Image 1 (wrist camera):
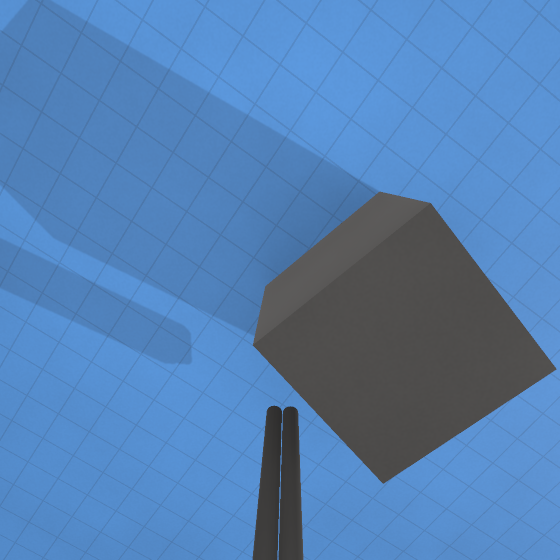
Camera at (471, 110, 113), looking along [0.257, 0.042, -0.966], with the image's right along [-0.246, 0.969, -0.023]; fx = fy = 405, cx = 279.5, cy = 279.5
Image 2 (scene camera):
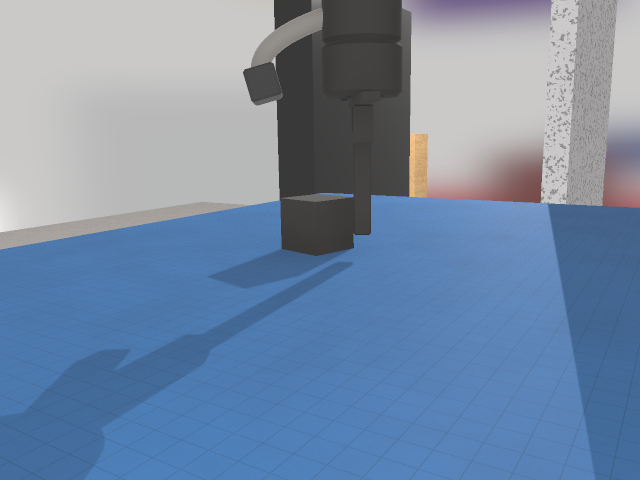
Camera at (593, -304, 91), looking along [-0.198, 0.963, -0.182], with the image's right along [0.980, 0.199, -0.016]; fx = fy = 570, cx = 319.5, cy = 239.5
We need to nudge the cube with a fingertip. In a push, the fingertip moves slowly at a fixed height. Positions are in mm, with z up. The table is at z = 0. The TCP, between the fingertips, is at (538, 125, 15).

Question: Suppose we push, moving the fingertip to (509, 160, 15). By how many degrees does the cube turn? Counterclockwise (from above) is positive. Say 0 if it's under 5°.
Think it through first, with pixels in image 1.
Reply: The push goes from (282, 424) to (438, 364).
In image 1, it goes mostly right.
The center of mass is at (381, 319). Projected to the push's height, it's at (376, 311).
The push's line passes below the center of mass.
Pushing right, below the center of mass, turns it counterclockwise.
Answer: 47
